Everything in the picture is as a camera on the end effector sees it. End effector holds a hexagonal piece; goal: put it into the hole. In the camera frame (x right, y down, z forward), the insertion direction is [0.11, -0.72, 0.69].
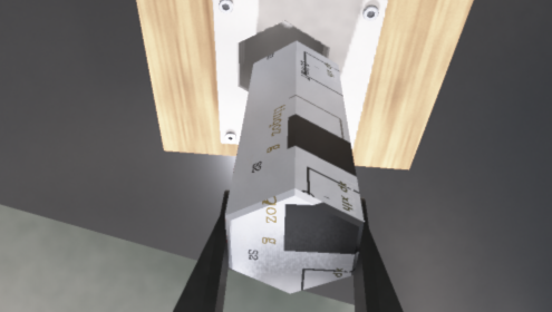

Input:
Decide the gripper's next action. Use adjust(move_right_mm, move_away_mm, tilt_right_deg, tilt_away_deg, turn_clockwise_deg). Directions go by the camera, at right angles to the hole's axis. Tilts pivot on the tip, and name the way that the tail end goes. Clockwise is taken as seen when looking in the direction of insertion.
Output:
adjust(-6.4, -6.4, -1, 8, 3)
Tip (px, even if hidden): [294, 84]
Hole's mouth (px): [281, 67]
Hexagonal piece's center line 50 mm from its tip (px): [293, 150]
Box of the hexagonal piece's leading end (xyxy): [256, 45, 334, 120]
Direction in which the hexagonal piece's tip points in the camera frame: [0.10, -0.61, 0.79]
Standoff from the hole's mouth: 2.9 mm
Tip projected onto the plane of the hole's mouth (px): [294, 81]
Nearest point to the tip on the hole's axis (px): [281, 71]
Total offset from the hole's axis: 9.0 mm
